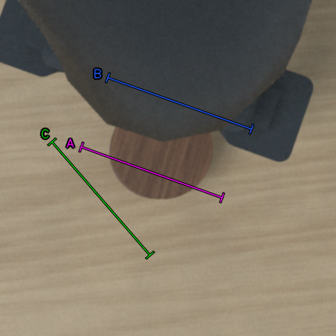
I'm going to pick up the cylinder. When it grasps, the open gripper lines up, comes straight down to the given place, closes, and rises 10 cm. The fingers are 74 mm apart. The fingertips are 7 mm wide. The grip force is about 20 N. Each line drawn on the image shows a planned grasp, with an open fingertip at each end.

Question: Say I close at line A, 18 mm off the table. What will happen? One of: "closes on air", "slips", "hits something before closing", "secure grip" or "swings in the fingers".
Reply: secure grip
